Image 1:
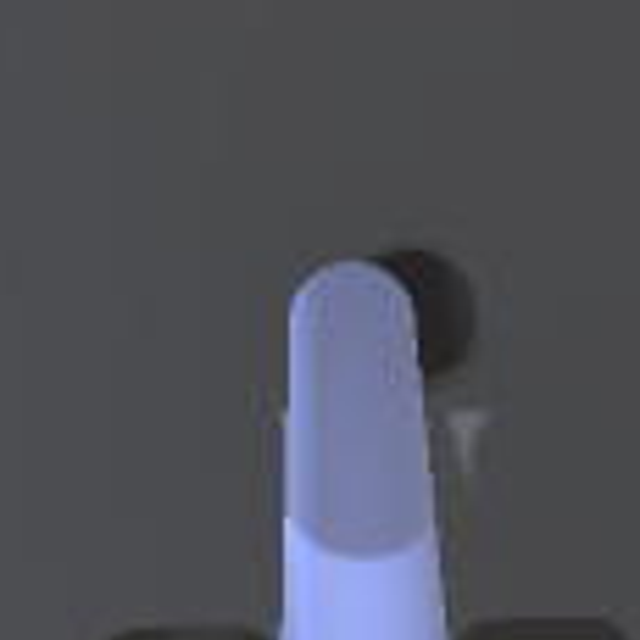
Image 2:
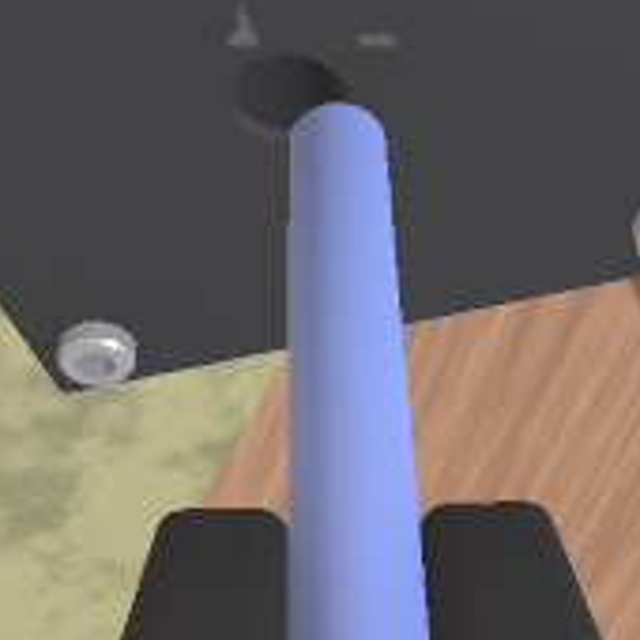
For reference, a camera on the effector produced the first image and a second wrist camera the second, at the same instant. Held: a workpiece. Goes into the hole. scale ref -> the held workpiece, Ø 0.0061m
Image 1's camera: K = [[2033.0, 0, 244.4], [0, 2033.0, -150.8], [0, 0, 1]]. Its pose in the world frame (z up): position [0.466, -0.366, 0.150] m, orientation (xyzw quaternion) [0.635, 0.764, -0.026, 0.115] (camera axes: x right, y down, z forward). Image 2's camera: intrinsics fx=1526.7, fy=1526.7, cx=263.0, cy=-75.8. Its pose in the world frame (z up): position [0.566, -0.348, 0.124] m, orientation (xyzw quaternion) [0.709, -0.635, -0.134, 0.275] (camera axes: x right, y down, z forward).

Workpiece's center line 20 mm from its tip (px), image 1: (360, 546)
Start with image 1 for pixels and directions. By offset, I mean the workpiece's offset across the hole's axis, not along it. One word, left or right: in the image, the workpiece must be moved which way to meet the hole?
right
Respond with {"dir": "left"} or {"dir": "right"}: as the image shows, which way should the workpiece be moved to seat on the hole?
{"dir": "right"}
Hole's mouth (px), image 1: (414, 318)
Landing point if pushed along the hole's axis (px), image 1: (351, 302)
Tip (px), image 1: (352, 319)
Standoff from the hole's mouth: 3.1 mm
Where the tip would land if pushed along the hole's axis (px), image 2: (335, 108)
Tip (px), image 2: (337, 142)
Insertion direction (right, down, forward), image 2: [0.01, -0.62, 0.79]
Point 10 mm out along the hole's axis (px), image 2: (287, 218)
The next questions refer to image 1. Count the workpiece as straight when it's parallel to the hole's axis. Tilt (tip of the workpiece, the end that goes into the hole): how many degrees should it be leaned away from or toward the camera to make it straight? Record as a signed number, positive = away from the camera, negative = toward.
10.0°
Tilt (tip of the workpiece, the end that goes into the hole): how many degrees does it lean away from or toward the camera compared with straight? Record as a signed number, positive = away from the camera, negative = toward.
-10.0°
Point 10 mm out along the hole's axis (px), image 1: (423, 380)
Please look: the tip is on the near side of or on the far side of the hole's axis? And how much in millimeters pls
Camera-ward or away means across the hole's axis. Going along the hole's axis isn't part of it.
Near side, 1.1 mm
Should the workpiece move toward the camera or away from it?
away
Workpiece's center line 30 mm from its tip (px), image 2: (353, 530)
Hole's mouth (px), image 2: (286, 99)
